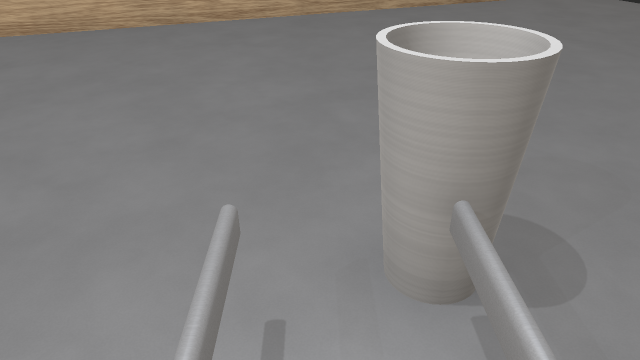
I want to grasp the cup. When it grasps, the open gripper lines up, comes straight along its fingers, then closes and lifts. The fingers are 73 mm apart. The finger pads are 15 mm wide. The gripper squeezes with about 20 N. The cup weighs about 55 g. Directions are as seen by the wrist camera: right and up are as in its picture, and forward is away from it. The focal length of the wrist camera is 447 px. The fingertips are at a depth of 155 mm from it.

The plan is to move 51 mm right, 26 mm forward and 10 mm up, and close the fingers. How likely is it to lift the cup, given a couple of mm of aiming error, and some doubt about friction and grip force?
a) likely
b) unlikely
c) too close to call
a

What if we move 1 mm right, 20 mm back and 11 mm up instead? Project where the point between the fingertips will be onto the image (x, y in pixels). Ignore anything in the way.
[353, 187]
